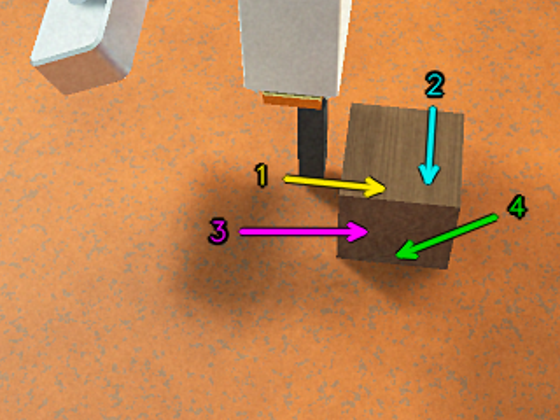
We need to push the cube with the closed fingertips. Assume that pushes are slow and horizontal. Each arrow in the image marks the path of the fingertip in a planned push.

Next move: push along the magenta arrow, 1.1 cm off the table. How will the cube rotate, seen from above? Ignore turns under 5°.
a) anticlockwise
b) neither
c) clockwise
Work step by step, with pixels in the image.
The push goes from [241, 231] to [363, 231].
In the image, it goes mostly right.
The center of mass is at [399, 186]. Projected to the push's height, it's at [397, 205].
The push's line passes below the center of mass.
Pushing right, below the center of mass, turns it counterclockwise.
Answer: a
